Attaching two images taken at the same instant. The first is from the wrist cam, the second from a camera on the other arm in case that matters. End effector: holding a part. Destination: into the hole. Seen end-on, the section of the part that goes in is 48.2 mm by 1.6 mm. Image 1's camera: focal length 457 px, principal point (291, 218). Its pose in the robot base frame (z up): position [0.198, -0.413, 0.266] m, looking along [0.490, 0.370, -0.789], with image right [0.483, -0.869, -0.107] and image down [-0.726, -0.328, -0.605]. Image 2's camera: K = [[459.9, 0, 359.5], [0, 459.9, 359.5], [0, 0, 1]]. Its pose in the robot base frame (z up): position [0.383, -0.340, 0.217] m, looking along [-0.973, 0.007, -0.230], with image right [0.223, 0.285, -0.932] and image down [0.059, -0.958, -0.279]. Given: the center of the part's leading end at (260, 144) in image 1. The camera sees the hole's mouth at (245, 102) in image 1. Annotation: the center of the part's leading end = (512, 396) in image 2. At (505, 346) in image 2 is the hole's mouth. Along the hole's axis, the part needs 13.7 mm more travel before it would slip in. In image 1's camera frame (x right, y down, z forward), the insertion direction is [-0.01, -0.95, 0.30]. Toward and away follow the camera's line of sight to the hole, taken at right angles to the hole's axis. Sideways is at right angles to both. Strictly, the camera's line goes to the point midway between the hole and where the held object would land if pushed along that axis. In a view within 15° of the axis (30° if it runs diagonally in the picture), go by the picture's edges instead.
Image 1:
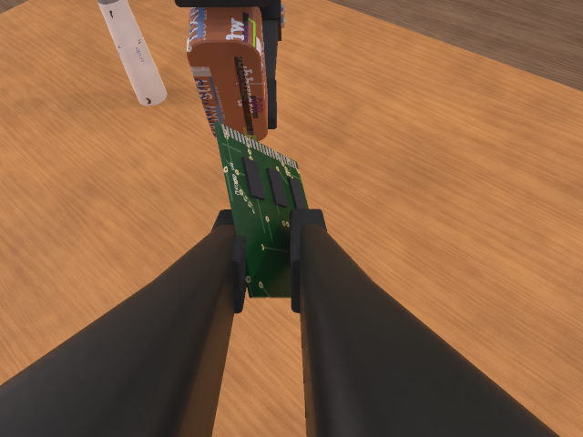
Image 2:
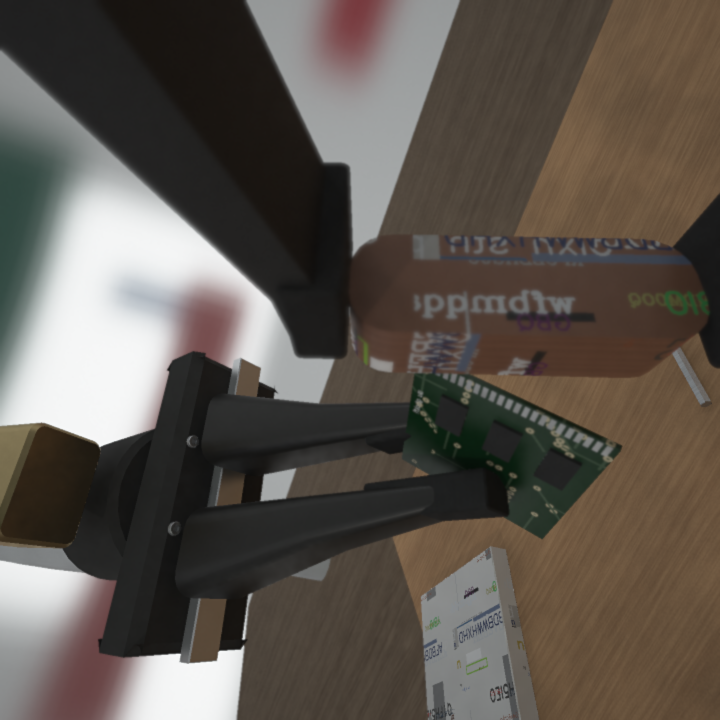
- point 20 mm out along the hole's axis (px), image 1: (244, 155)
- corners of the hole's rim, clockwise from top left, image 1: (233, 57), (241, 57), (253, 136), (247, 136)
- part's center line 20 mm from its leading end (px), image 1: (272, 197)
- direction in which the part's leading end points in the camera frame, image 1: [-0.23, -0.93, 0.29]
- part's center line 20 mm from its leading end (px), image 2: (492, 440)
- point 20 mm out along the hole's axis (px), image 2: (483, 386)
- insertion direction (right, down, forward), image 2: [-0.01, -0.46, -0.89]
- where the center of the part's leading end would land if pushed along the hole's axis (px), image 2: (531, 369)
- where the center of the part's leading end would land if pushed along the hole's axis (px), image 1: (260, 109)
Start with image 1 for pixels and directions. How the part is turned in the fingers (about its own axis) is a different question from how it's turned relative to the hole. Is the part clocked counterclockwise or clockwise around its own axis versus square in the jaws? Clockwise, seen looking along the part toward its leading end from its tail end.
counterclockwise
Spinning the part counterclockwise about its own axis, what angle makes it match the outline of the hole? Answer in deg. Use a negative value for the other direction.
-31.3
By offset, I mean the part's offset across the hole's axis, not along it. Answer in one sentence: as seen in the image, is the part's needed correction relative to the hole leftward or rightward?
Its needed correction is leftward.
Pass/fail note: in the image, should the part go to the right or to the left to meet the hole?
To the left
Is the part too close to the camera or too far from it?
Too far
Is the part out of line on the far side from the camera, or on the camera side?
On the far side from the camera, 4.1 mm.
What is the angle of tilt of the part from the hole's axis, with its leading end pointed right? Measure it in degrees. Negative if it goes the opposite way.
-12.3
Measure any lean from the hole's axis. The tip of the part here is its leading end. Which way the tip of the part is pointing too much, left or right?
It points too much to the left.
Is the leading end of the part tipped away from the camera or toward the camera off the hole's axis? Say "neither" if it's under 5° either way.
neither
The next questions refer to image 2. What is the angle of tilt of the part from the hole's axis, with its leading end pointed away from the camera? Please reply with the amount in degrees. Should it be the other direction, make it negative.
10.5
